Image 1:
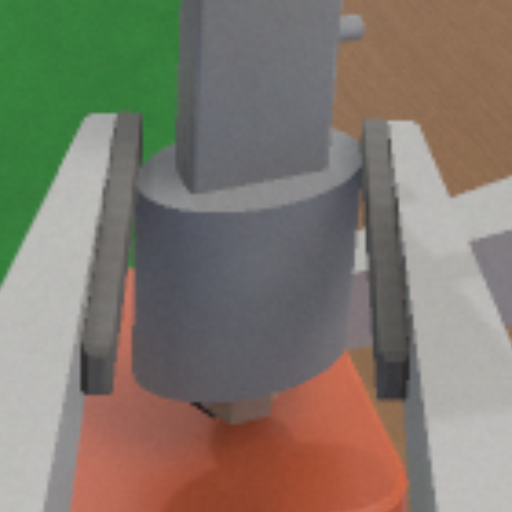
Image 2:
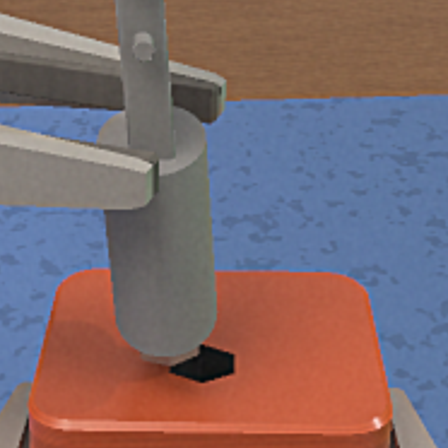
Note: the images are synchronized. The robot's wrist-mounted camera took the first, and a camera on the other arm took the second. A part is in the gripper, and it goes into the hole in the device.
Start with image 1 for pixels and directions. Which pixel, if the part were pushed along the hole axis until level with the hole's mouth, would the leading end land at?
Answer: (238, 414)

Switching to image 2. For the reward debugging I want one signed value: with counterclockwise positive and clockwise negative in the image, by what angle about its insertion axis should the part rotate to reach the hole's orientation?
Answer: -4.5°

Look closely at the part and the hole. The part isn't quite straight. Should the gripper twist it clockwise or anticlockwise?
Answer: clockwise

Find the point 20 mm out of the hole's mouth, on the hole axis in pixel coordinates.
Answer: (204, 193)

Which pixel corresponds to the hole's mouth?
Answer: (202, 363)

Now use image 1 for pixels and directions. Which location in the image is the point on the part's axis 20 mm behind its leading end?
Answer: (249, 210)

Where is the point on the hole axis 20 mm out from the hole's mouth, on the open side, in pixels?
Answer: (225, 196)

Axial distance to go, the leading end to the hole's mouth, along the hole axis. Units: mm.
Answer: 1.8 mm

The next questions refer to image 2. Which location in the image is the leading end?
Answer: (169, 349)

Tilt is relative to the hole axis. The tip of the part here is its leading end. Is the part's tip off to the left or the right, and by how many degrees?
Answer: The right, 4.1°

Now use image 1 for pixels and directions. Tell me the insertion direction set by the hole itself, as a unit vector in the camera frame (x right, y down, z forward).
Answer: [-0.02, 0.90, 0.44]

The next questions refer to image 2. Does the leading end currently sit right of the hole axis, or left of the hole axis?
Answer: Left

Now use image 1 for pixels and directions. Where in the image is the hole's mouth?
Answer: (225, 388)

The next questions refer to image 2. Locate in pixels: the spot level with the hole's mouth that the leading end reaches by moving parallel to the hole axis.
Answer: (169, 364)

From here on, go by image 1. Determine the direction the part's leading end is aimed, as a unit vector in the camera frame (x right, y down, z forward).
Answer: [-0.07, 0.87, 0.49]

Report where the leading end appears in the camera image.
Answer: (238, 397)

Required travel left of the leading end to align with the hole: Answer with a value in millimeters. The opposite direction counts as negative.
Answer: +1.1

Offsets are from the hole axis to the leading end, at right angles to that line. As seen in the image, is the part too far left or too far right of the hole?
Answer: Too far right
